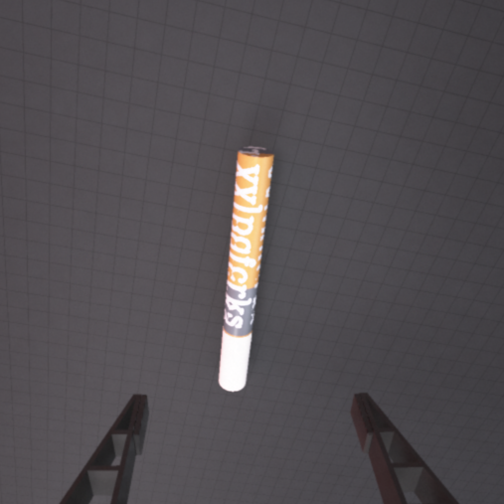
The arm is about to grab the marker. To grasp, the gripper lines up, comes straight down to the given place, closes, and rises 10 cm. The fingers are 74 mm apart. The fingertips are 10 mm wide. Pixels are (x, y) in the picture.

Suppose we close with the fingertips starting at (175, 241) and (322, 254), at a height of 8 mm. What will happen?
It's held firmly, and lifts cleanly.
